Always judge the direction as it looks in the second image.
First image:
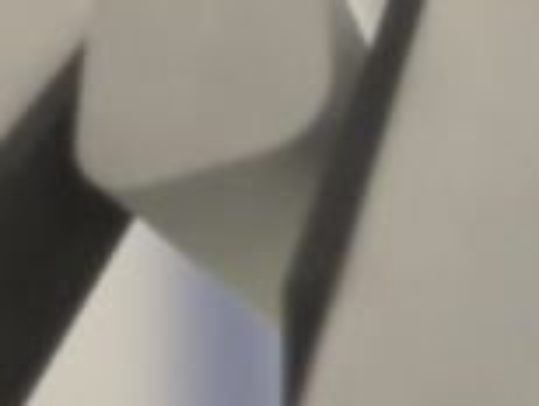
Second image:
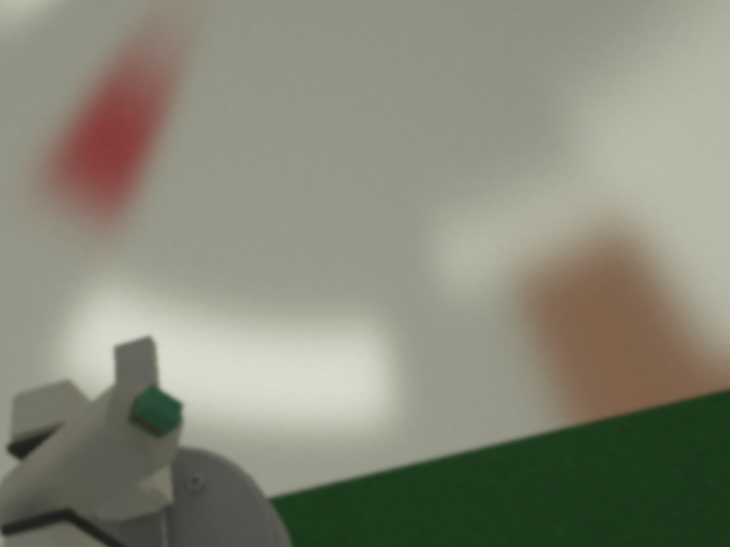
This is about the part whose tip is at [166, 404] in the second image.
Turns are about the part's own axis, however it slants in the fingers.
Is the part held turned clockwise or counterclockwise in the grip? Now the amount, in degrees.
clockwise, 16.6°

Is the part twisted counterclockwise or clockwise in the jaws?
clockwise

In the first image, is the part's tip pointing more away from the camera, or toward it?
away
